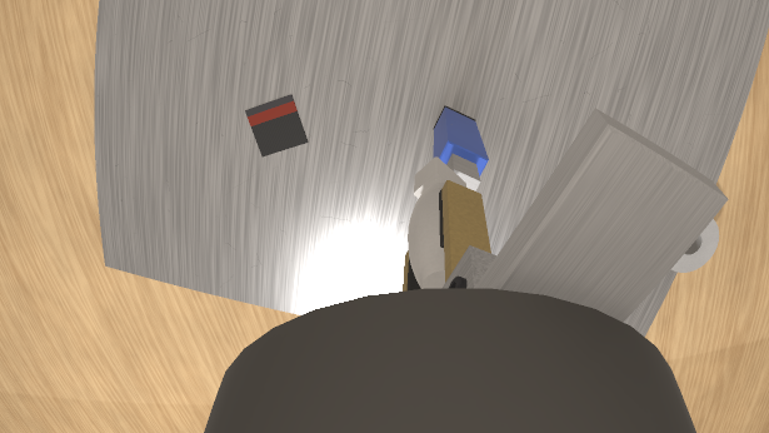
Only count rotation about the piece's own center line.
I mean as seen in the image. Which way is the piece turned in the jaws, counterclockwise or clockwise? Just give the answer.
Clockwise
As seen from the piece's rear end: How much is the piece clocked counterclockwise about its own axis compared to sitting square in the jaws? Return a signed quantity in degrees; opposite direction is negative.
-20
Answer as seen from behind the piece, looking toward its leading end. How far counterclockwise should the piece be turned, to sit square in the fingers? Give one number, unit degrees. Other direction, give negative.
20
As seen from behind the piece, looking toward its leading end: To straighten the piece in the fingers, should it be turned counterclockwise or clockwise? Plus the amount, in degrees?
20° counterclockwise
